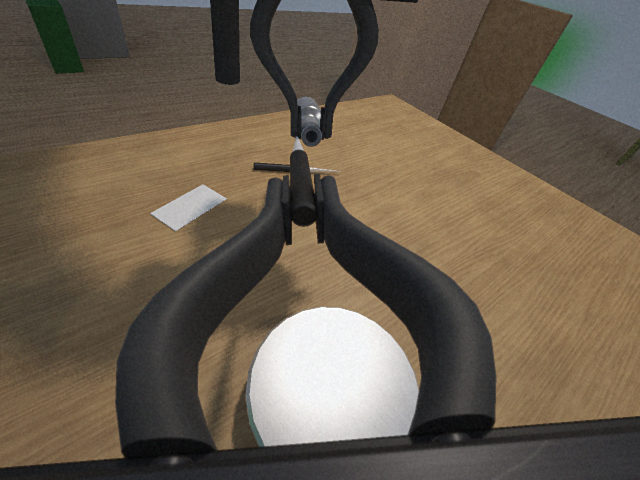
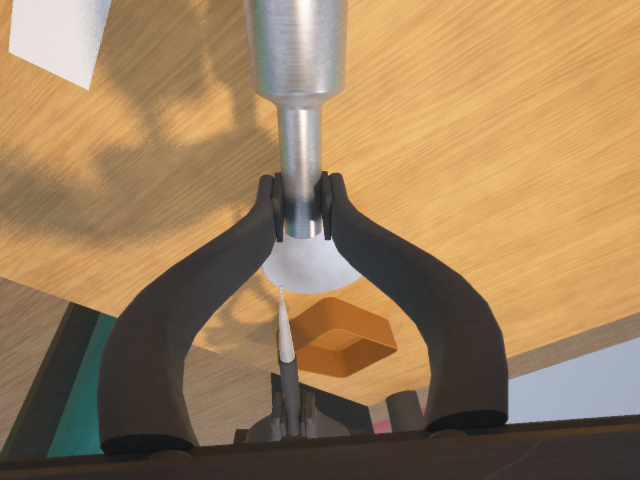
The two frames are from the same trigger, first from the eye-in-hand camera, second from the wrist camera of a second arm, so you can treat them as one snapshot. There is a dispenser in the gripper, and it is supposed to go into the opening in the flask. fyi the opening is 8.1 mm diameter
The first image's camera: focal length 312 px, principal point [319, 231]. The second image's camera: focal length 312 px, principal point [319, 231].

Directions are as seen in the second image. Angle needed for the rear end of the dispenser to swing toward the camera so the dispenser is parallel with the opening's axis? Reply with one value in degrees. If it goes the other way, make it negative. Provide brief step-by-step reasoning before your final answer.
Leading end at [280, 285]
50 mm back along its center line: [288, 364]
If it were straight, that would be at [286, 366]
The difference has a component of 1.5 px away from the camera
At about 1.73 px/mm, that's 1.5 / 1.73 = 0.9 mm
Its rear end leans asin(0.9 / 50) = 1° that way, so its leading end points toward the camera
Final answer: 1

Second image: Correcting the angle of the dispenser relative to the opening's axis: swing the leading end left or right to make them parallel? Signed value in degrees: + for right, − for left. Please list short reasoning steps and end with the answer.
Leading end at [280, 285]
50 mm back along its center line: [288, 364]
If it were straight, that would be at [286, 366]
The difference has a component of 1.7 px right
At about 2.04 px/mm, that's 1.7 / 2.04 = 0.8 mm
Its rear end leans asin(0.8 / 50) = 1° that way, so its leading end points left
Final answer: 1

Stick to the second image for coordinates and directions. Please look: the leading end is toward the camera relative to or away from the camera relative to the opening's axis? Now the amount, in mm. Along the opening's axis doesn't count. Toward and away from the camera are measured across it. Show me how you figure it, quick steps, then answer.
Leading end at [280, 285], opening at [303, 230]
Gap along the axis ≈ 23.9 mm
Pushed straight in, it lands at [276, 235]
Its miss has a component of 4.3 px toward the camera
Scale that way ≈ 1.27 px/mm
Offset = 4.3 / 1.27 = 3.4 mm
Final answer: Toward, 3.4 mm
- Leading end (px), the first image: [296, 137]
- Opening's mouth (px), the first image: [311, 136]
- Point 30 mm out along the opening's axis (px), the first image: [313, 146]
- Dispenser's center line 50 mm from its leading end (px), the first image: [299, 161]
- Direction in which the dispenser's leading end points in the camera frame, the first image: [-0.08, -0.49, 0.87]
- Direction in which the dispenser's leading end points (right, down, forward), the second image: [-0.02, -0.86, -0.50]
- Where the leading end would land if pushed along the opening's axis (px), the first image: [296, 130]

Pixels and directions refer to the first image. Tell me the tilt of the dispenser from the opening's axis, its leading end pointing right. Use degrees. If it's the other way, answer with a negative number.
-1

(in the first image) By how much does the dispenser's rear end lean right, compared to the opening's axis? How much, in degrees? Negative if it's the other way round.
1
